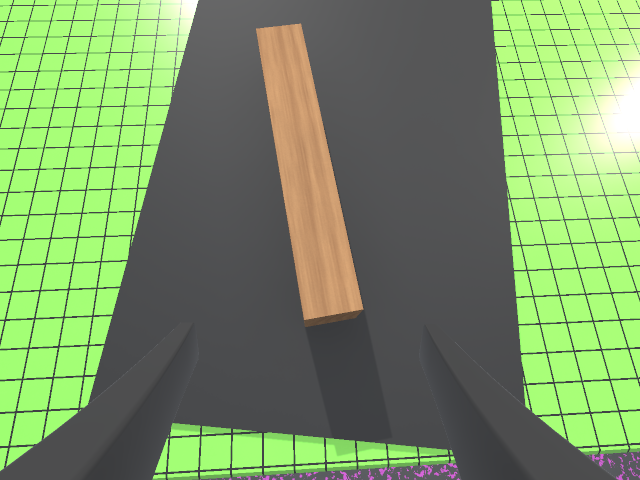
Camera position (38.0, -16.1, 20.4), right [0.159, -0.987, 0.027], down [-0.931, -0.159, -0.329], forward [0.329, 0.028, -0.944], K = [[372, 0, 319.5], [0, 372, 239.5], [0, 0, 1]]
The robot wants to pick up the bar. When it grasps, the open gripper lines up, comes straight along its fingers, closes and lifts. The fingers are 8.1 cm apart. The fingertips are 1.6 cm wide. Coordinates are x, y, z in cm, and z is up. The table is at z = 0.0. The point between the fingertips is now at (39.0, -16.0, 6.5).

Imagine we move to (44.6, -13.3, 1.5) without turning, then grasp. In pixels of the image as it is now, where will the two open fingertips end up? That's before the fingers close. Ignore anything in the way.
(203, 233) and (353, 235)

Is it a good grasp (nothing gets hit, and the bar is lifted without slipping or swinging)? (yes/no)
yes
